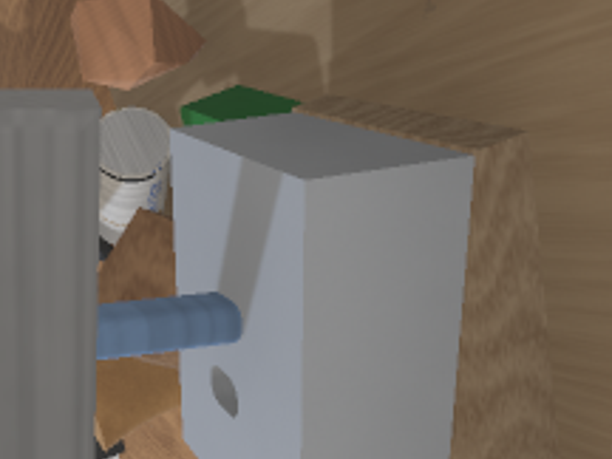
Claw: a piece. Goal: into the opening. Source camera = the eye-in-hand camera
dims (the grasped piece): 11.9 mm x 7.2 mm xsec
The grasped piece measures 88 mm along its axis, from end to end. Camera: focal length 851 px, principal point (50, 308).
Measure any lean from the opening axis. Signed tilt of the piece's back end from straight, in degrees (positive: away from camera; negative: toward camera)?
-7°
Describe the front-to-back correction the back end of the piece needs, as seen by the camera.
Leaning away from the camera
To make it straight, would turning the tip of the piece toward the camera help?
Yes
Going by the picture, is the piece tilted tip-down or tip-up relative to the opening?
tip-down
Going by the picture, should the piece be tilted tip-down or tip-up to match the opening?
tip-up
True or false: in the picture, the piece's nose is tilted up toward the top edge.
False
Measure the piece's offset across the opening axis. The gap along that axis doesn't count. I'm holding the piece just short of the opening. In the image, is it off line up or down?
up
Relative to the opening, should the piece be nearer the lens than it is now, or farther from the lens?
Farther
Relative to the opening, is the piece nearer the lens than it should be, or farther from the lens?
Nearer
